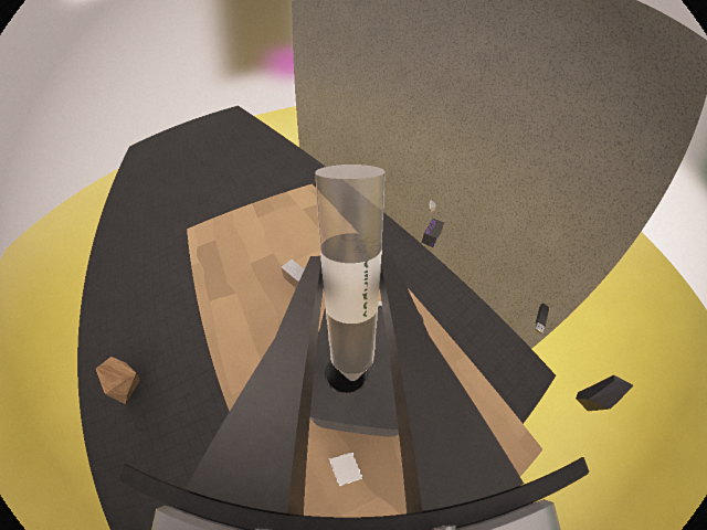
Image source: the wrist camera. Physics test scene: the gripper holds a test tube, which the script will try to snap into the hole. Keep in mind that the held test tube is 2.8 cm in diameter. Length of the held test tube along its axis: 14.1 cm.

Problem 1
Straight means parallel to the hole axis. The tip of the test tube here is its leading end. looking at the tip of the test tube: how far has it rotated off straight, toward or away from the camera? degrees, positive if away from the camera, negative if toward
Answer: -16°
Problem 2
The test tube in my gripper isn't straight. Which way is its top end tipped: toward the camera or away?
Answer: Away from the camera.
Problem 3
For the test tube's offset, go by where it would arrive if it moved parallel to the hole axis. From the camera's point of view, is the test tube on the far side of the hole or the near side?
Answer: The near side
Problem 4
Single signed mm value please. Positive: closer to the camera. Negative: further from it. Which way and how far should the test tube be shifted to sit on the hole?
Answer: -5
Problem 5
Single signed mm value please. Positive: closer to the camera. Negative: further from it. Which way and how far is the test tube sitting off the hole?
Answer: 5
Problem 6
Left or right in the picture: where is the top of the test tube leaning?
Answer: Left
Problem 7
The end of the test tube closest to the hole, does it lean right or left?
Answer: It leans right.
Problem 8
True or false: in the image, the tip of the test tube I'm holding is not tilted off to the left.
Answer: True
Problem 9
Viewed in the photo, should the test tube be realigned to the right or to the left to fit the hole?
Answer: Left
